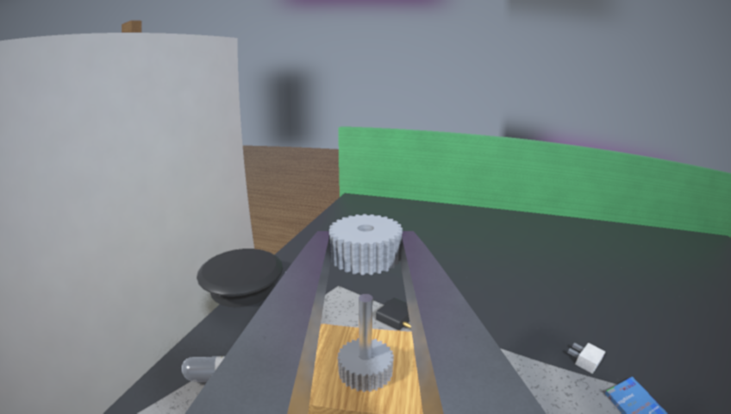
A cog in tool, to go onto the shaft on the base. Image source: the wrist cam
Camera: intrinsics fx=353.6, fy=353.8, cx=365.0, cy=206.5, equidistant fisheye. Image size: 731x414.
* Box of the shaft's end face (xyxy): [358, 293, 372, 302]
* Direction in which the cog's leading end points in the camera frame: [0.00, 0.94, 0.35]
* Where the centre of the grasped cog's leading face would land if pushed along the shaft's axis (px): (365, 304)
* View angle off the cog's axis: 61°
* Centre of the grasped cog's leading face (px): (365, 256)
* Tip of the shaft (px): (365, 298)
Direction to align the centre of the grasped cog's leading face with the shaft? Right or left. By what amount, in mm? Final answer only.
0.1 mm left
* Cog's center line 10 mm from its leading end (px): (365, 238)
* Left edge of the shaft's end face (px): (358, 297)
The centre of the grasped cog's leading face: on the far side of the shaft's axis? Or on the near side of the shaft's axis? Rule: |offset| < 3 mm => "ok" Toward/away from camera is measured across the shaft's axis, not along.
Near side
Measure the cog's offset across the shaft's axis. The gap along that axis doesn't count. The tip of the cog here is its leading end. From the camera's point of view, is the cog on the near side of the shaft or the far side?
The near side.
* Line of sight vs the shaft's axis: 55°
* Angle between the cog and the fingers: 90°
